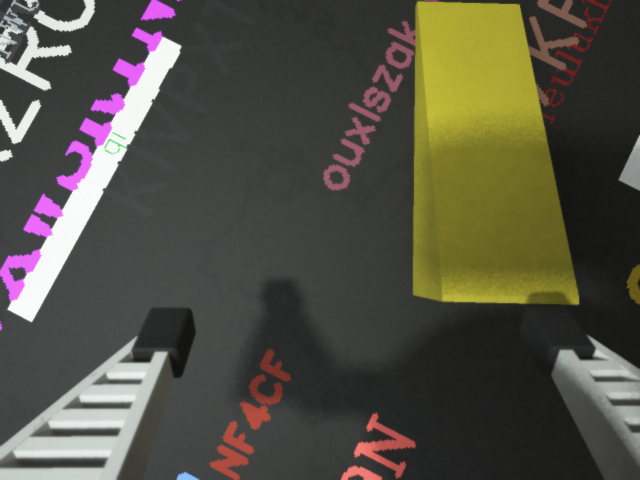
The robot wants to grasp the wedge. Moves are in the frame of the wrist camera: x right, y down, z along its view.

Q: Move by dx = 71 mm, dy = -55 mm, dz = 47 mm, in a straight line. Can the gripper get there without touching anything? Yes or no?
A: No

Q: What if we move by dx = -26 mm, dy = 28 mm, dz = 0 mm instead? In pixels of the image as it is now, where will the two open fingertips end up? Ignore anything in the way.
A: (85, 438) and (412, 436)

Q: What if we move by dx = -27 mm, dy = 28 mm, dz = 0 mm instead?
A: (81, 439) and (409, 437)

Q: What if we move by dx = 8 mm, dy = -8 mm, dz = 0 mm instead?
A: (228, 287) and (554, 285)

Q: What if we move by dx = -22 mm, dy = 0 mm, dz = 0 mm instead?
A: (102, 322) and (430, 320)

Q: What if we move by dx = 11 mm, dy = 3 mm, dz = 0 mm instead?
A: (240, 335) and (567, 333)

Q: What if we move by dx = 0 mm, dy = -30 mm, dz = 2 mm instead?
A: (196, 192) and (518, 192)
